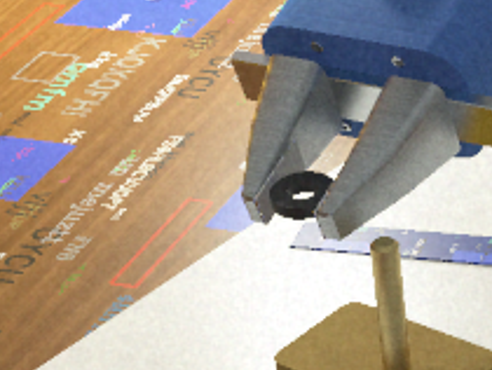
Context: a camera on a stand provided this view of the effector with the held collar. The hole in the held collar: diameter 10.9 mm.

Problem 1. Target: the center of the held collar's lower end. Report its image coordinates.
(304, 201)
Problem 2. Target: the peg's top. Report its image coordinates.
(384, 241)
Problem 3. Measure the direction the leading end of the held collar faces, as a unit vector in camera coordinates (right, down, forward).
[0.06, 0.77, 0.63]
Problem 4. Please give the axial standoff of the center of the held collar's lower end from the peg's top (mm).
9.4
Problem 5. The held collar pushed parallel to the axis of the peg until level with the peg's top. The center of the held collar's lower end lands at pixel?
(307, 224)
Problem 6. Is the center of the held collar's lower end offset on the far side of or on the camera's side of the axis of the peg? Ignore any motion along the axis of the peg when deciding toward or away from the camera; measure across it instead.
far side
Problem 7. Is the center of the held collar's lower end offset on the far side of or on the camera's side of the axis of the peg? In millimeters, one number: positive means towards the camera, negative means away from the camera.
-18.2
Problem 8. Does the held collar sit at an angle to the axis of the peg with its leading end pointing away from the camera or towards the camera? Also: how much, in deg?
4° away
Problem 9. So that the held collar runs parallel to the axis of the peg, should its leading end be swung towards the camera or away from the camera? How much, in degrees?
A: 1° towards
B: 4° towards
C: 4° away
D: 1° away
B
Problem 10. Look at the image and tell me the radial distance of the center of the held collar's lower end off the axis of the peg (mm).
31.8
